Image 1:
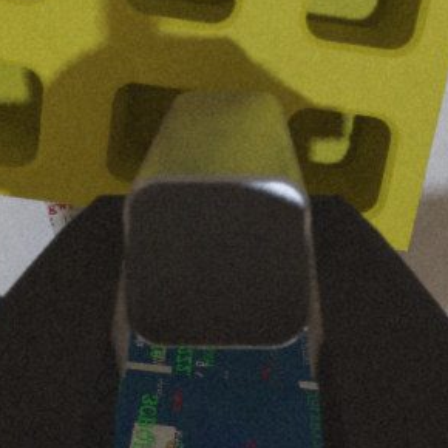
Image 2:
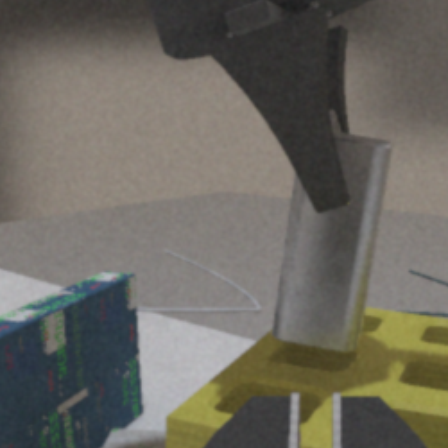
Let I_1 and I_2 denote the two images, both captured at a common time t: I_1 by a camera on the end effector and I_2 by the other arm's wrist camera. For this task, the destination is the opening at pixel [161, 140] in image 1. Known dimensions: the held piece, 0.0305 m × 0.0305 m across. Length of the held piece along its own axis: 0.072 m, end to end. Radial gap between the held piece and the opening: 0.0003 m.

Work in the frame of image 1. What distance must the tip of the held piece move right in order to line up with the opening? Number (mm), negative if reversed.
-18.3

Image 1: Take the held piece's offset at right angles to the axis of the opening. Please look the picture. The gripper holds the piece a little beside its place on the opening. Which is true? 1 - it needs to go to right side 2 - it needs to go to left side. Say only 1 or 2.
2

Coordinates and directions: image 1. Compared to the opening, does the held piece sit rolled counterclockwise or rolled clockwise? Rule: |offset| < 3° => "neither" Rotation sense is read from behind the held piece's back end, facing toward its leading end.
counterclockwise

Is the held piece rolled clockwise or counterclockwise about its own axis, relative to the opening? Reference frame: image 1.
counterclockwise

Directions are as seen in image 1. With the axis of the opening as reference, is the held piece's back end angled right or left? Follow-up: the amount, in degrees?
1° left

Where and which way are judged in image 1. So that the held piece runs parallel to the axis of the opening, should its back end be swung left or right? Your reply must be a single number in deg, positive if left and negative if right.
-1

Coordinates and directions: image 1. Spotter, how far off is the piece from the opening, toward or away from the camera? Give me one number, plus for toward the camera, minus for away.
+6.6 mm

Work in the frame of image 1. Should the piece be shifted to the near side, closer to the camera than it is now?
No

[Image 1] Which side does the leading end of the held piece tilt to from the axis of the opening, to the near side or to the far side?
far side

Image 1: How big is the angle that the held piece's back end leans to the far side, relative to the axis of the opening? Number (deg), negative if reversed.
-4
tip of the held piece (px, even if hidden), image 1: (226, 145)
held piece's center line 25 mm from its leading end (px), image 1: (224, 174)
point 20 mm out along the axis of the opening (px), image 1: (153, 165)
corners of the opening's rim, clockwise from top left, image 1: (113, 81), (221, 96), (206, 196), (102, 182)
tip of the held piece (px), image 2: (317, 335)
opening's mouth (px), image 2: (313, 352)
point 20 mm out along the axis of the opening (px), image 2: (317, 303)
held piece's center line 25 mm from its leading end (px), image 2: (327, 268)
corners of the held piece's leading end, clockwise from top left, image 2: (285, 317), (359, 330), (352, 354), (271, 339)
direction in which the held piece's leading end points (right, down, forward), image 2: [-0.15, 0.96, 0.22]
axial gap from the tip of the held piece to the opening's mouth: 13.6 mm
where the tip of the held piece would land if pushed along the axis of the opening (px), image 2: (314, 370)
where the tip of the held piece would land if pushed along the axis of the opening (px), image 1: (226, 129)

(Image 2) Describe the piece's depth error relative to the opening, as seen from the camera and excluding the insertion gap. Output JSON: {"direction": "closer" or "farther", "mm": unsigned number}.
{"direction": "closer", "mm": 19.4}

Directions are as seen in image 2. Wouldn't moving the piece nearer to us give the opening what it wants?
No
